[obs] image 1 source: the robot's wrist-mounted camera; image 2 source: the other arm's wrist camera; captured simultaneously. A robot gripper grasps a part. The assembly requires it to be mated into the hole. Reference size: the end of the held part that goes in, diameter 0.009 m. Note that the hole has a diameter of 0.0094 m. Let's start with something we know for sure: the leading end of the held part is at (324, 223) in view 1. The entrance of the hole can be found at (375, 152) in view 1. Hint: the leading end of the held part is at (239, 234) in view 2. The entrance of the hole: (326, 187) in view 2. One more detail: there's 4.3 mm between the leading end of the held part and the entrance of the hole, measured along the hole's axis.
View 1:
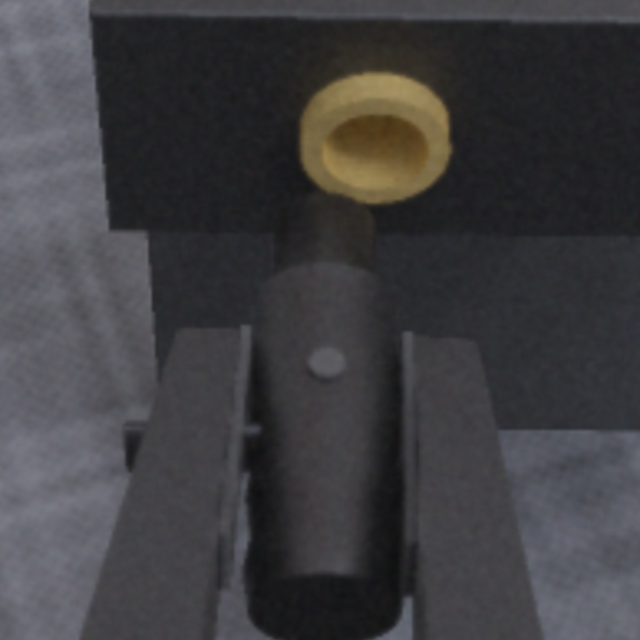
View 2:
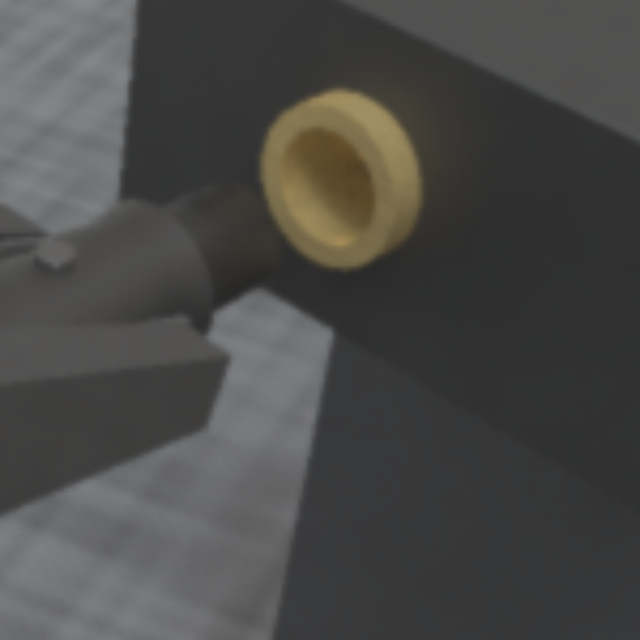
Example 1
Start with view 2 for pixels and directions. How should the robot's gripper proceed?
Shift the part 0.65 cm to the near side. Then guide it straight in.
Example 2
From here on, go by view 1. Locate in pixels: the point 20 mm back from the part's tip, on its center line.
(324, 411)
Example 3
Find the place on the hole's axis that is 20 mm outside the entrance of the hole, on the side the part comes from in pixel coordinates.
(382, 327)
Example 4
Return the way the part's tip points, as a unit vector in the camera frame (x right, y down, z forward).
[-0.01, -0.75, 0.67]
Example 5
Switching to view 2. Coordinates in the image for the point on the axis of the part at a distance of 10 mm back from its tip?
(149, 280)
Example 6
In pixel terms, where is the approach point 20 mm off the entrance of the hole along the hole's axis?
(146, 275)
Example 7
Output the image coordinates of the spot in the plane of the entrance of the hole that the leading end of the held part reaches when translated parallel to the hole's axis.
(274, 216)
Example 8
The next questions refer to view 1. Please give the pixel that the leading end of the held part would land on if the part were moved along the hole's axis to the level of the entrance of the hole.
(324, 188)
